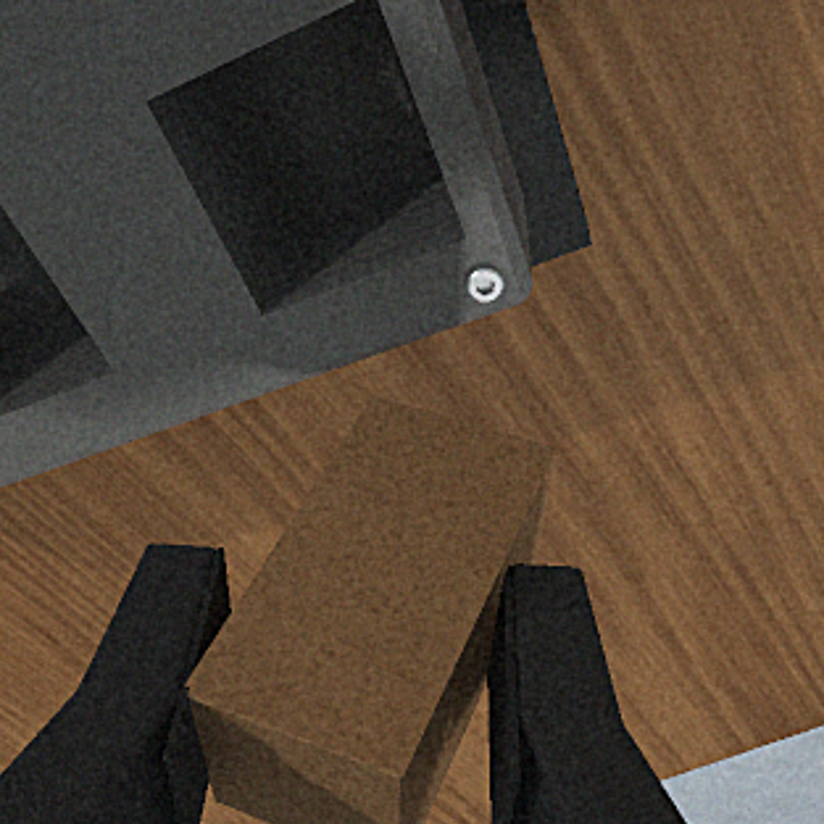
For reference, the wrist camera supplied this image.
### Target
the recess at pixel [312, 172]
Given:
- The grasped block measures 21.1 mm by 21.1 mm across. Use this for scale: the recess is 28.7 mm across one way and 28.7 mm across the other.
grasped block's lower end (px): (458, 488)
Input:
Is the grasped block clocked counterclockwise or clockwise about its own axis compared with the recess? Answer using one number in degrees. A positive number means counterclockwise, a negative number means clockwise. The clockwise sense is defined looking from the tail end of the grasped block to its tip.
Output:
-25
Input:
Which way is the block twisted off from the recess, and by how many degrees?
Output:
Clockwise, 25°
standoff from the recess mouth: 0.0292 m
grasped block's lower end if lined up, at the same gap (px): (281, 290)
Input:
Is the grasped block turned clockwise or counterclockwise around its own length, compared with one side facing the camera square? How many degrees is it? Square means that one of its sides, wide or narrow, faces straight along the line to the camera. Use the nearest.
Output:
counterclockwise, 16°
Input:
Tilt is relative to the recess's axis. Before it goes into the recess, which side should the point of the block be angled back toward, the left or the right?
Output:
It should be angled back toward the left.
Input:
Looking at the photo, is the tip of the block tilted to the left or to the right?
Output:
To the right.
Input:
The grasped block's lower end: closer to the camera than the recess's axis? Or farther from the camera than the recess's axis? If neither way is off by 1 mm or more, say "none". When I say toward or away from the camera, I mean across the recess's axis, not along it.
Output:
farther
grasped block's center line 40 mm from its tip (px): (307, 772)
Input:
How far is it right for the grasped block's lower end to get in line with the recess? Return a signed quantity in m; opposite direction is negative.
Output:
-0.0210
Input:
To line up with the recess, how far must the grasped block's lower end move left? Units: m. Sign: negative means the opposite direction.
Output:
0.0210
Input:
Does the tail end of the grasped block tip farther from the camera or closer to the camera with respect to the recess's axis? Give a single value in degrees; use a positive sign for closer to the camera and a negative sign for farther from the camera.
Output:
-10
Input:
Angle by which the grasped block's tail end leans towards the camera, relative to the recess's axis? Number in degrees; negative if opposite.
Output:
-10
